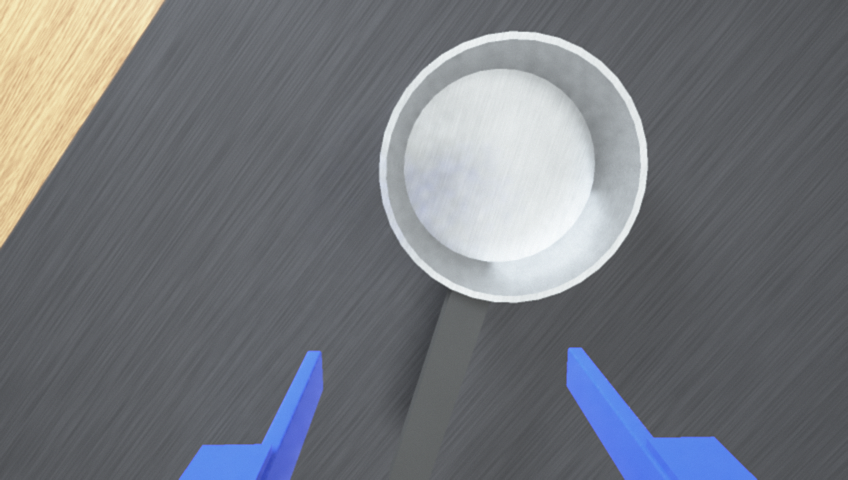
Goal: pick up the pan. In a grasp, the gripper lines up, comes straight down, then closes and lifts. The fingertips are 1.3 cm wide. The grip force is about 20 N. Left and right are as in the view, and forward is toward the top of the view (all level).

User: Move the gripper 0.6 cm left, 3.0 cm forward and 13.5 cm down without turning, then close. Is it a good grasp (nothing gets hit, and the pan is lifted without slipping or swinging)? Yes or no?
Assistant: No

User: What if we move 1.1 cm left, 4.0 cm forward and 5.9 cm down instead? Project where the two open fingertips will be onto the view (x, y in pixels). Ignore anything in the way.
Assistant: (316, 218) and (503, 216)

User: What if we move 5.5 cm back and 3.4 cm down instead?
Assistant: (342, 462) and (535, 459)

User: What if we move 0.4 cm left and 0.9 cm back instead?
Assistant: (311, 395) and (552, 391)

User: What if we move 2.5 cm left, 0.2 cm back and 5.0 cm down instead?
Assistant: (281, 322) and (471, 320)
